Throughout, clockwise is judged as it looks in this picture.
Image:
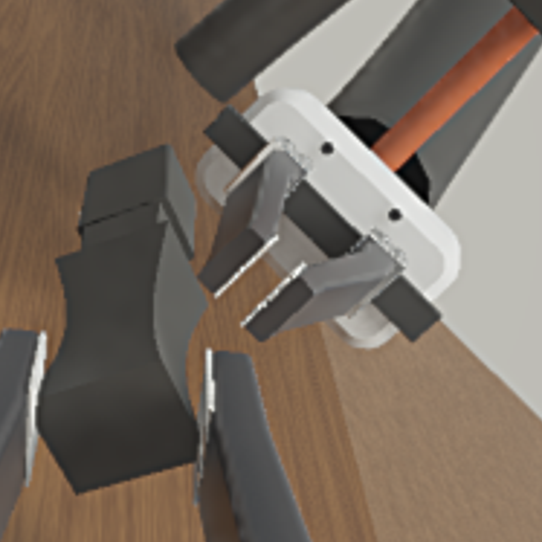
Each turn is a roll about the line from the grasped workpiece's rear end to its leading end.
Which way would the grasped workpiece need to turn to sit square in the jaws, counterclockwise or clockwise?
Clockwise
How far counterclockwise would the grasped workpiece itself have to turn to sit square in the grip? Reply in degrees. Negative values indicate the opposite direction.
-28.3
